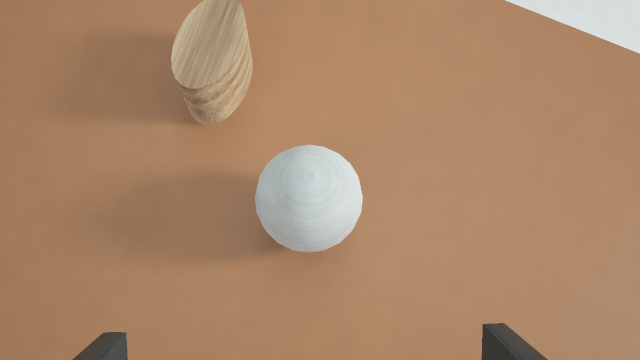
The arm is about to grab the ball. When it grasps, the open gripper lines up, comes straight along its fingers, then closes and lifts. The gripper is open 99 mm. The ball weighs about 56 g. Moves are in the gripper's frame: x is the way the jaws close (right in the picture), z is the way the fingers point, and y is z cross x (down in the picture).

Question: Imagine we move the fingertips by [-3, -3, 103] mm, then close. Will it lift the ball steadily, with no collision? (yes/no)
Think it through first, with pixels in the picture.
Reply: Open fingertips: [204, 249] and [396, 246]
Their height above the table: 22 mm
Way in: clear.
The fingers overlap it by 14 mm from their tips.
They only catch its edge, so the first finger pushes it aside.
Answer: no
